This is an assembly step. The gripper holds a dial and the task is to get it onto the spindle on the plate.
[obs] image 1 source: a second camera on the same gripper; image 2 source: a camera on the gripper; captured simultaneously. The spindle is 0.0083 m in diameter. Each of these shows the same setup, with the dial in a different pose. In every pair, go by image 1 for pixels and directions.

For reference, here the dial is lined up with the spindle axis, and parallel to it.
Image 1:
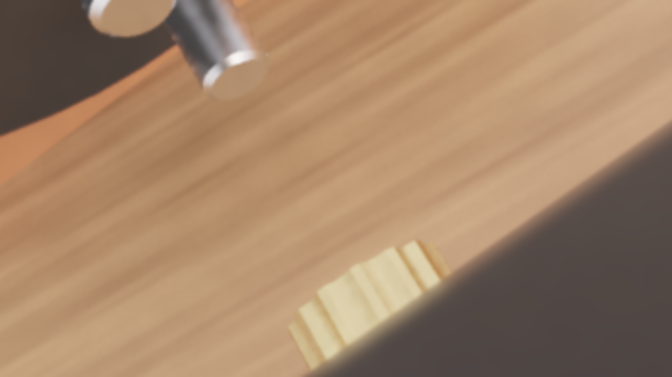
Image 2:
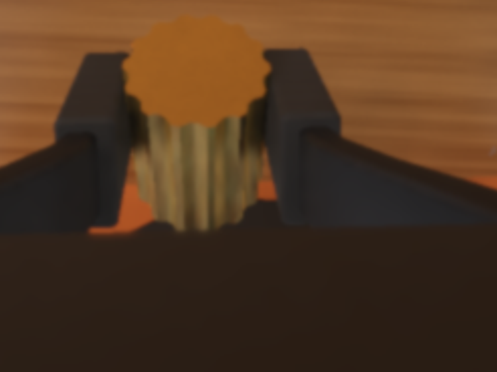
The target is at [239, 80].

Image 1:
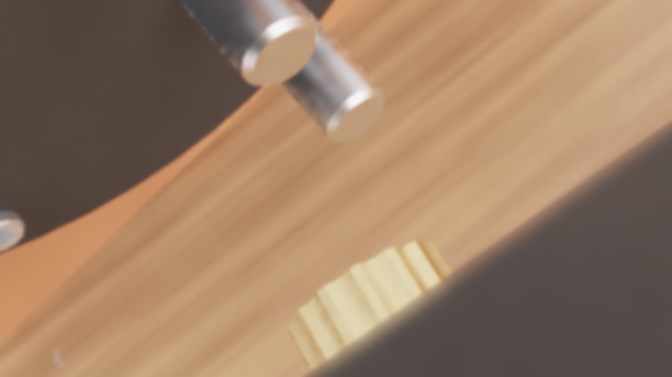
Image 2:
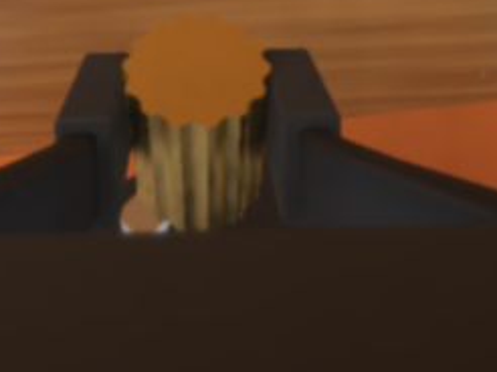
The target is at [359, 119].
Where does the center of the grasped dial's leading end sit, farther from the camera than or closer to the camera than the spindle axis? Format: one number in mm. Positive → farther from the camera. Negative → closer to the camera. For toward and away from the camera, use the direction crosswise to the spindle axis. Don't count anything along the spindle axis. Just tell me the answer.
-3.1
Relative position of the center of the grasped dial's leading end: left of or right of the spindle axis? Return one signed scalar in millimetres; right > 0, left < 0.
-11.5

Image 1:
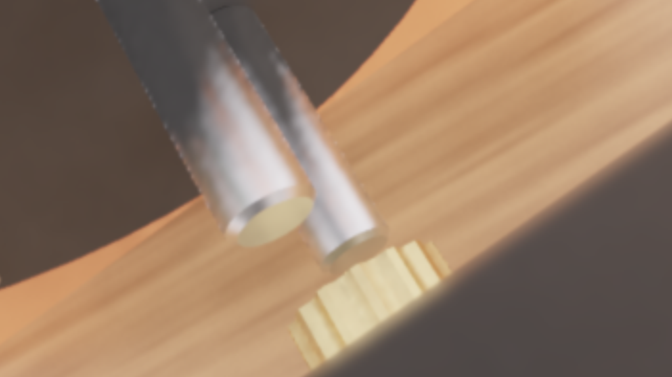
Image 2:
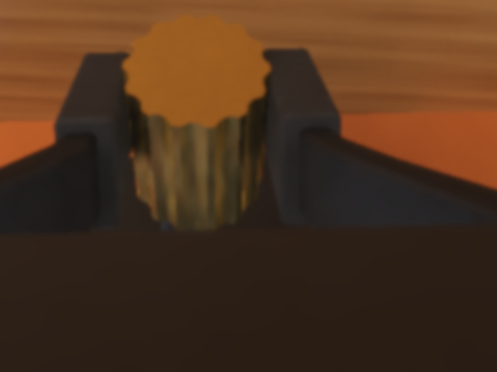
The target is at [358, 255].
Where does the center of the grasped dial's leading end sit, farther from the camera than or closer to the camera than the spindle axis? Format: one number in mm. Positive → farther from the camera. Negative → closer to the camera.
0.4
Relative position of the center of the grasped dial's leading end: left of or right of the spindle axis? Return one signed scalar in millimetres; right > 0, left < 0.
-1.4

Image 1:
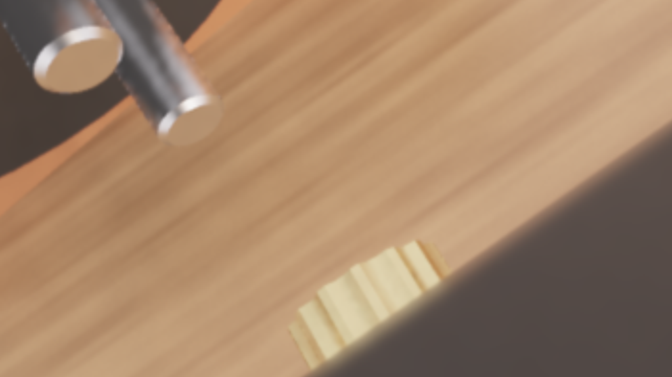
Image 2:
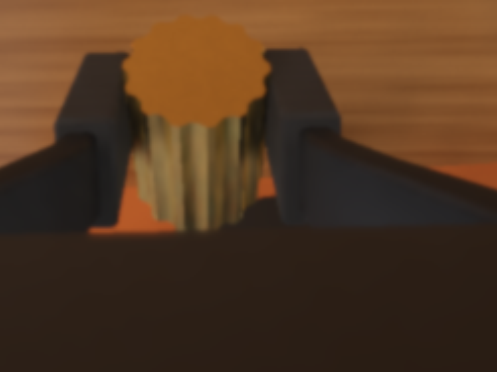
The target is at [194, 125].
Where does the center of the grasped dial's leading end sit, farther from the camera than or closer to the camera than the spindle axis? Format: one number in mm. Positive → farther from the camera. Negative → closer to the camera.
-1.0
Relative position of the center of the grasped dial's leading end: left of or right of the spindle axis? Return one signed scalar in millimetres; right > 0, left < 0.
4.8

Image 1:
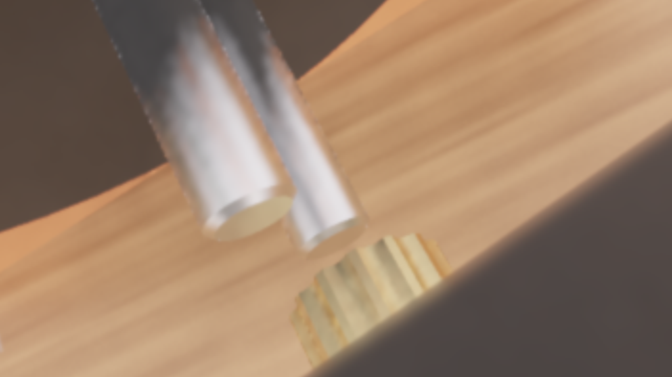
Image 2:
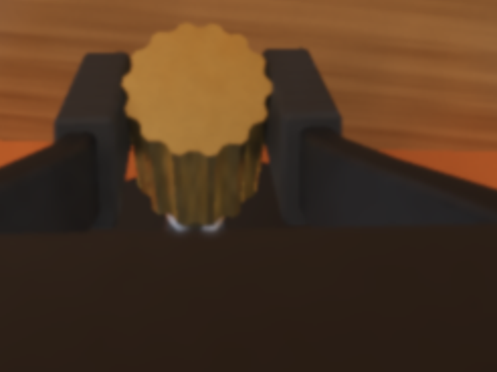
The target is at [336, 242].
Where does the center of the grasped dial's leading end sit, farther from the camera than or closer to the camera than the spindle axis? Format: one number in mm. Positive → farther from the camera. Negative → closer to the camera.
3.0
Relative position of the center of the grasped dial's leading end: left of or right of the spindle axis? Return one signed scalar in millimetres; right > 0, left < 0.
0.6

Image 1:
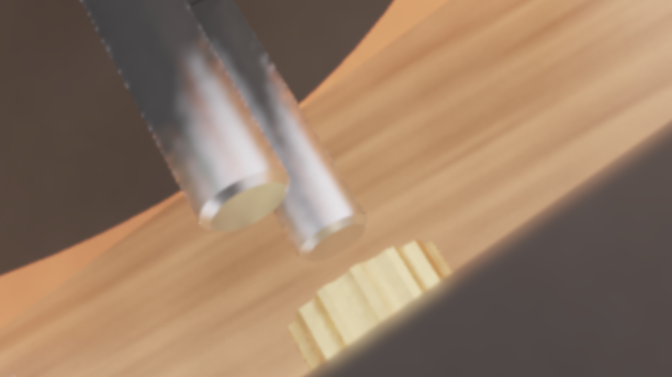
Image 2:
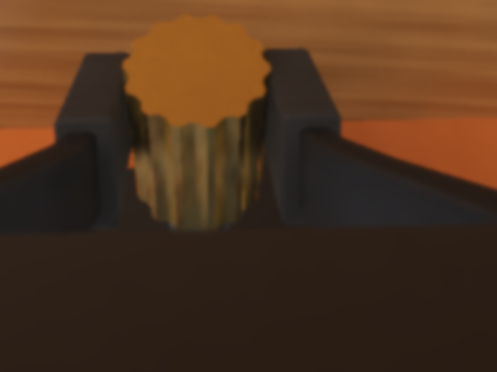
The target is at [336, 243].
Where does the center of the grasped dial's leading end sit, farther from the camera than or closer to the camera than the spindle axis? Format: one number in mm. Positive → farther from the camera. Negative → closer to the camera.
0.0
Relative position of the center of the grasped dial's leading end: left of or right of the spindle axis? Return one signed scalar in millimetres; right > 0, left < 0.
-0.1
